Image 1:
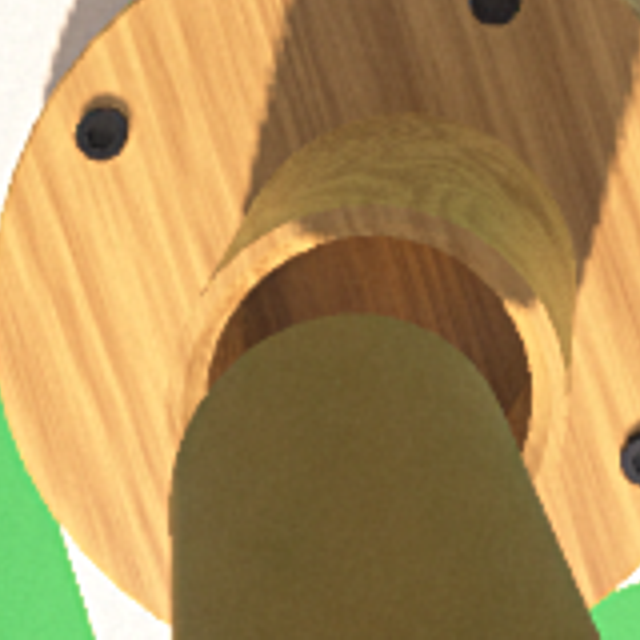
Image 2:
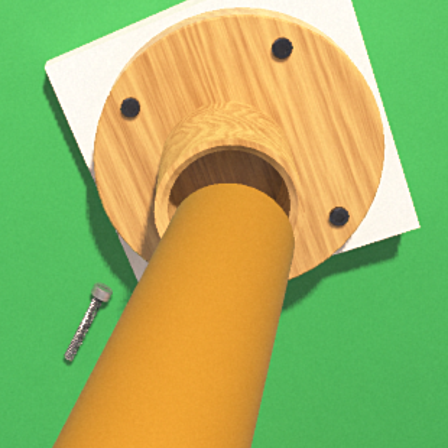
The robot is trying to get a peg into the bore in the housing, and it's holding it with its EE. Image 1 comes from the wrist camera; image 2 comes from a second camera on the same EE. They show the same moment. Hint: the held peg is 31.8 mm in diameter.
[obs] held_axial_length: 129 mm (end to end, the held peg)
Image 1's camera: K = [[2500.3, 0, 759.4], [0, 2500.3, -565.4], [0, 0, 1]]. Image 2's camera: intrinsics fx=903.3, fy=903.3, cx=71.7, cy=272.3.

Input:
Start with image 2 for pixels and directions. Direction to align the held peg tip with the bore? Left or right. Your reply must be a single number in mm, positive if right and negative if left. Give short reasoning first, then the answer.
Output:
Tip at (230,241), bore at (228,210)
Gap along the axis ≈ 21.9 mm
Pushed straight in, it lands at (228,210)
Its miss has a component of 0.6 px left
Scale that way ≈ 3.7 px/mm
Offset = 0.6 / 3.7 = 0.2 mm
=> 0.2

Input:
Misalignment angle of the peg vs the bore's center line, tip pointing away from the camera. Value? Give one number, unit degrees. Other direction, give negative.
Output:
-2

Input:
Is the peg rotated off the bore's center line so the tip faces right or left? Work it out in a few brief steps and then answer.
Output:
Tip at (230,241)
50 mm back along its center line: (192,344)
If it were straight, that would be at (237,337)
The difference has a component of 45.2 px left
At about 4.94 px/mm, that's 45.2 / 4.94 = 9.1 mm
Its tail end leans asin(9.1 / 50) = 10° that way, so its tip points right
=> right
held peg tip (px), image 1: (344,488)
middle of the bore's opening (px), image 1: (367,406)
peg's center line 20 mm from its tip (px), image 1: (360,566)
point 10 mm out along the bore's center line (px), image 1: (356,442)
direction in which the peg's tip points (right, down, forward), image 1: [-0.23, 0.08, 0.97]
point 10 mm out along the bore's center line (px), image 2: (229,224)
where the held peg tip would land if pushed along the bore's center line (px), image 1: (368,406)
